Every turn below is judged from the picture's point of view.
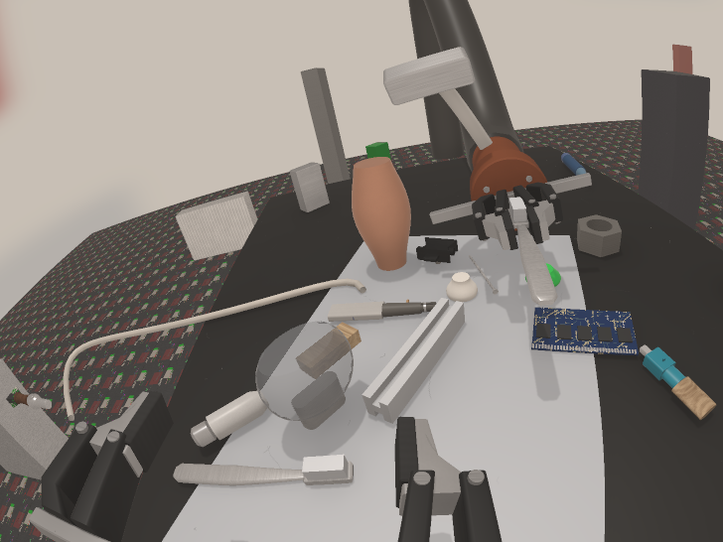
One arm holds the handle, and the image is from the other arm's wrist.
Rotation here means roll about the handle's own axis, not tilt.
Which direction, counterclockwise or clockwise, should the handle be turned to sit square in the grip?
Counterclockwise
